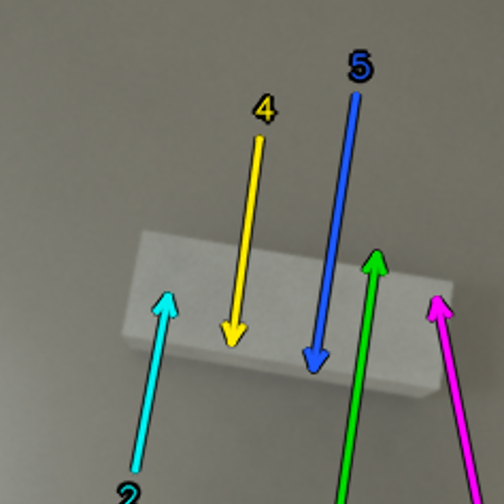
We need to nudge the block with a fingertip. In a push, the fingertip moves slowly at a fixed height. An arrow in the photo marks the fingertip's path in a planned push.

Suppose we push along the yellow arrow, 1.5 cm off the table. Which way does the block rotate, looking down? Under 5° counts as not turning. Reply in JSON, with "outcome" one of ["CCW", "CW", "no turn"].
{"outcome": "CCW"}
